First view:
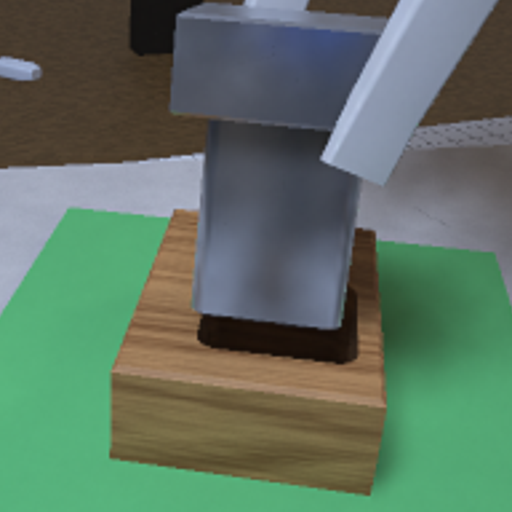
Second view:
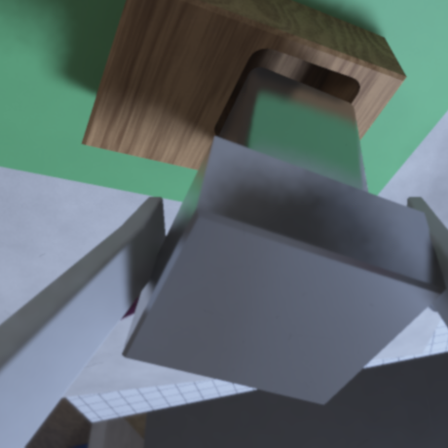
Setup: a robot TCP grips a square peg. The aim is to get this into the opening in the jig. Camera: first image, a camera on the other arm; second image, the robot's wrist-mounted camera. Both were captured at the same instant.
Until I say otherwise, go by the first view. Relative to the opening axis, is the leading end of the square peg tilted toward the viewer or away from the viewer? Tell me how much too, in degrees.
Toward, 10 degrees
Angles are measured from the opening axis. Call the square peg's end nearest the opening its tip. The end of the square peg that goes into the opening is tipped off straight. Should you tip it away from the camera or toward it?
away
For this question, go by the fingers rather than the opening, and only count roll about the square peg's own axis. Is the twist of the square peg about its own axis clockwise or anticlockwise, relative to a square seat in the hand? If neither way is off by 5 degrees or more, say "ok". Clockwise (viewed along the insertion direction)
Clockwise
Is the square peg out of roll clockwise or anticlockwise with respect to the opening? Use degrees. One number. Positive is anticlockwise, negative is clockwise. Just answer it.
+1
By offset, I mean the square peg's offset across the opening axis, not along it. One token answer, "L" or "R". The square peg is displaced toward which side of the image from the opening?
L
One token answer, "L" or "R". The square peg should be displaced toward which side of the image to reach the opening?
R
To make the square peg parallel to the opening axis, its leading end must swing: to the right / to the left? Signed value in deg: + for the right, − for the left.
+1
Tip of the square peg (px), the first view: x=267, y=297
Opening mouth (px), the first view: x=280, y=313
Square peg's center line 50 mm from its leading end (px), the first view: x=288, y=120
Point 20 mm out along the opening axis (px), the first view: x=287, y=251
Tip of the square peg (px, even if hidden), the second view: x=283, y=126
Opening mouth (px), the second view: x=286, y=109
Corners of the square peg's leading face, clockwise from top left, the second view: x=255, y=64, x=356, y=106, x=307, y=179, x=215, y=145
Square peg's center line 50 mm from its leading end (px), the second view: x=278, y=235
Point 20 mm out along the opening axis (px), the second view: x=294, y=147
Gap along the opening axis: 5 mm
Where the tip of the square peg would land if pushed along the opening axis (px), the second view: x=282, y=118
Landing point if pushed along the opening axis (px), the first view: x=265, y=312
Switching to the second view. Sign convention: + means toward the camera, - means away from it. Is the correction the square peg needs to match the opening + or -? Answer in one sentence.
The correction is +.
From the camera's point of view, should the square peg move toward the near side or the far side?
Toward the near side.
